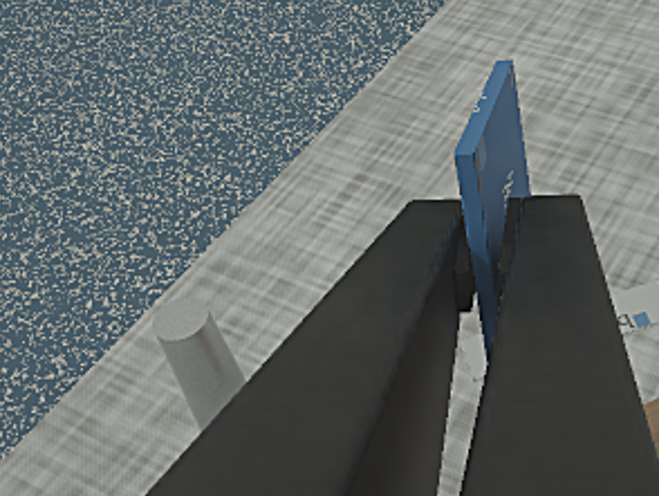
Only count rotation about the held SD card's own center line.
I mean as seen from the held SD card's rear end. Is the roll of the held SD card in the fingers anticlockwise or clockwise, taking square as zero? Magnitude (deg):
anticlockwise, 4°
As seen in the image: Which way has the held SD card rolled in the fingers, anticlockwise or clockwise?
anticlockwise
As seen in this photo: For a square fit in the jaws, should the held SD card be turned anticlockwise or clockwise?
clockwise
